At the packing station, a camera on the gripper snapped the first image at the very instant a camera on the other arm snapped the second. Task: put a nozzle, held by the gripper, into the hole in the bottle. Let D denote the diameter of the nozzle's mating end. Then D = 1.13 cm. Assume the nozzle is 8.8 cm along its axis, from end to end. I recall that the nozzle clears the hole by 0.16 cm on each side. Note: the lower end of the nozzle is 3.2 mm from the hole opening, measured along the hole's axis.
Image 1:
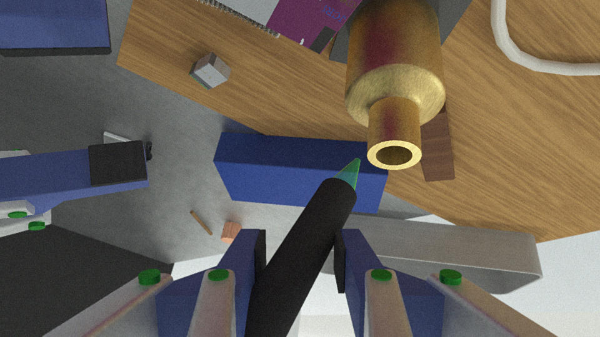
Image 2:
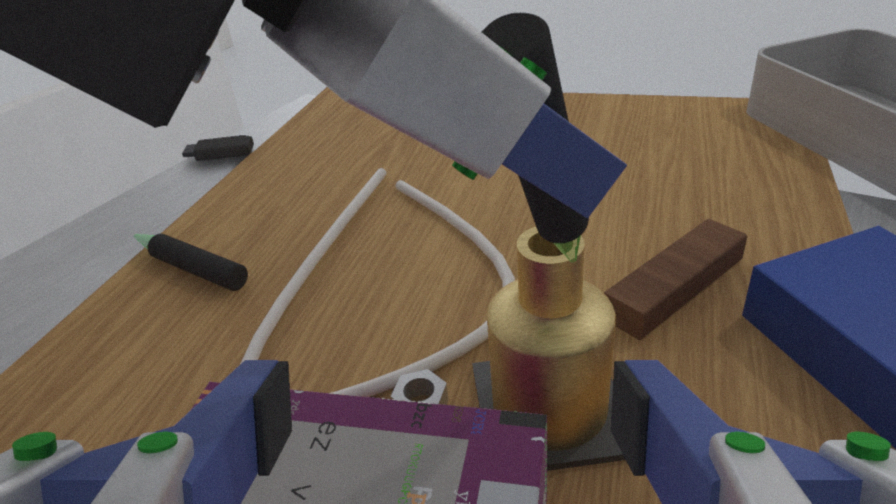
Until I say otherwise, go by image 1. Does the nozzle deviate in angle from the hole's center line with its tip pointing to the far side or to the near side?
Far side
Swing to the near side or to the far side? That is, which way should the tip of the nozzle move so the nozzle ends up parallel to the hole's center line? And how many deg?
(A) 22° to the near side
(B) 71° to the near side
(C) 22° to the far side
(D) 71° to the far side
A
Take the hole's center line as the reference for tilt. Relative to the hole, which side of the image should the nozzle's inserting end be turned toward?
Left
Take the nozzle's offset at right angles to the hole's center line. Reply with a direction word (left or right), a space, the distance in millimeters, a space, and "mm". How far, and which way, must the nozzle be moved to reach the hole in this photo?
right 14.3 mm
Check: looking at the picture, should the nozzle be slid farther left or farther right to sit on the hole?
Farther right
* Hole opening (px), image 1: [393, 156]
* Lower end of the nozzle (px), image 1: [357, 160]
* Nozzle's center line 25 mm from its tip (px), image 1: [335, 198]
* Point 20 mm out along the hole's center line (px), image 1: [394, 200]
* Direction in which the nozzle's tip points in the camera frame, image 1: [0.43, -0.56, 0.71]
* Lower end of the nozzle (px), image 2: [572, 259]
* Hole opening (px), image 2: [550, 243]
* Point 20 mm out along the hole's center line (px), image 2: [550, 188]
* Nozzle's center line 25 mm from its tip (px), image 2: [560, 215]
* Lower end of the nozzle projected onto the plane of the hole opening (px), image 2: [572, 267]
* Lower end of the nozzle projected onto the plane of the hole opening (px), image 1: [358, 153]
